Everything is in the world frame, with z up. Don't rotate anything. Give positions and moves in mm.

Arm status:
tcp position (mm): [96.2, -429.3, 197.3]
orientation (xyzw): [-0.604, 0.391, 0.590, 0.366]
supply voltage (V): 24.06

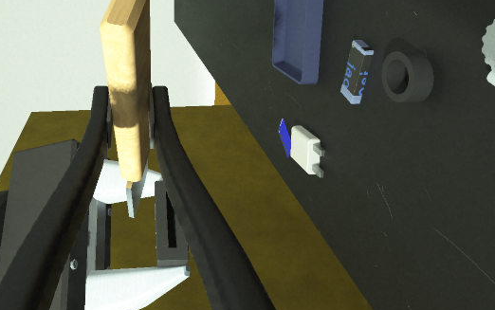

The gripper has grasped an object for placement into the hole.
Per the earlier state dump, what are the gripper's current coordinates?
[96.2, -429.3, 197.3]
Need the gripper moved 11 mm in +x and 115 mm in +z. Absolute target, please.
[107.2, -429.3, 312.3]
